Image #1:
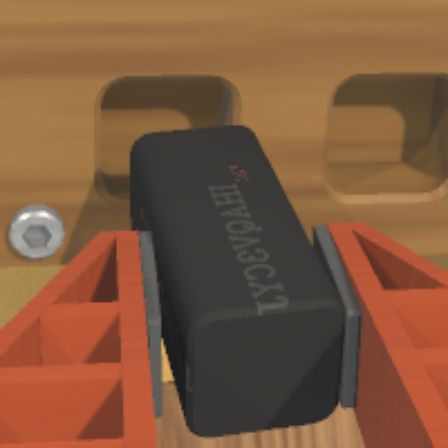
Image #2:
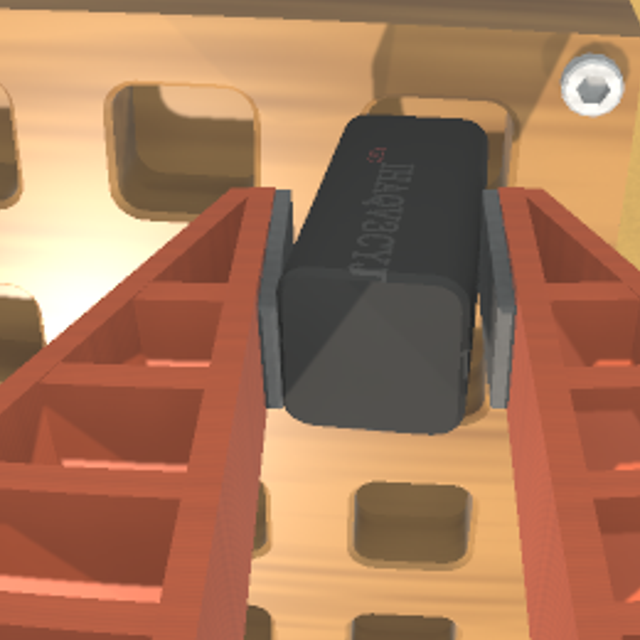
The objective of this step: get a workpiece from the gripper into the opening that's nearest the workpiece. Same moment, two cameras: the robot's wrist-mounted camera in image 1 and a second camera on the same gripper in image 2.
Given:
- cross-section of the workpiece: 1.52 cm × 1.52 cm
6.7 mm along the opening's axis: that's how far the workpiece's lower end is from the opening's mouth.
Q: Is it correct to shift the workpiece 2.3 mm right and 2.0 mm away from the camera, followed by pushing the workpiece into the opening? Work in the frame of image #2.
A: No. Swing the workpiece's rear end 4.8 degrees right and 4.7 degrees away from the camera, pivoting on its leading end. Roll it 2.1 degrees clockwise, as seen from its rear end. Then make that move, and guide it straight in.
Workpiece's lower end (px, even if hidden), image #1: [192, 181]
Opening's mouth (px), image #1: [167, 143]
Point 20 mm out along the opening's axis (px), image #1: [185, 222]
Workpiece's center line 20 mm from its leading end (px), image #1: [231, 282]
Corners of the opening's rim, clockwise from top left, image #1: [101, 82], [236, 81], [229, 200], [100, 203]
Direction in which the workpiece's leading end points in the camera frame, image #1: [-0.19, -0.45, 0.87]
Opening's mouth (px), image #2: [436, 168]
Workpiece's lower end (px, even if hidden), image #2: [415, 181]
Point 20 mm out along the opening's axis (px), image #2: [436, 266]
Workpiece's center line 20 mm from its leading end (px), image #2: [392, 272]
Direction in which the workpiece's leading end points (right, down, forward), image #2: [0.12, -0.36, 0.93]
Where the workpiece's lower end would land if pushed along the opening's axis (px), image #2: [416, 152]
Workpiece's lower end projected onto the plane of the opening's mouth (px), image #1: [186, 157]

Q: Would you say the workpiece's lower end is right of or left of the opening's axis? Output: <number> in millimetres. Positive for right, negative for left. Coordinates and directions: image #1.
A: +1.9

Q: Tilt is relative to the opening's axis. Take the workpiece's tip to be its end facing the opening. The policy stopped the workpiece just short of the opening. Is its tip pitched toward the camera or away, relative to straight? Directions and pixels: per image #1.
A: Its tip is pitched toward the camera.

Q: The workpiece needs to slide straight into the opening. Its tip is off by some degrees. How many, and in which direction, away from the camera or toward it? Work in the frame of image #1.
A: 5.7 degrees, toward the camera.

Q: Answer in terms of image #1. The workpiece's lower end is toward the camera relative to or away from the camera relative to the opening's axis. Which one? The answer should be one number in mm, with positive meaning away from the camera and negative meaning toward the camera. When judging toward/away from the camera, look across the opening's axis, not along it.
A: +2.5
